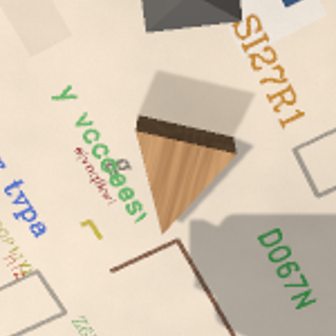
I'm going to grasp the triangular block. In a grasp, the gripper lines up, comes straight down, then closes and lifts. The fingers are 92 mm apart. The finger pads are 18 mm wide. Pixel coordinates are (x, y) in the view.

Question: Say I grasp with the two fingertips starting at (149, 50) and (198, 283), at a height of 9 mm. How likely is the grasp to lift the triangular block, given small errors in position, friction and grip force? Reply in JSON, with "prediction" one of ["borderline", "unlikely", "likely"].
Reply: {"prediction": "borderline"}
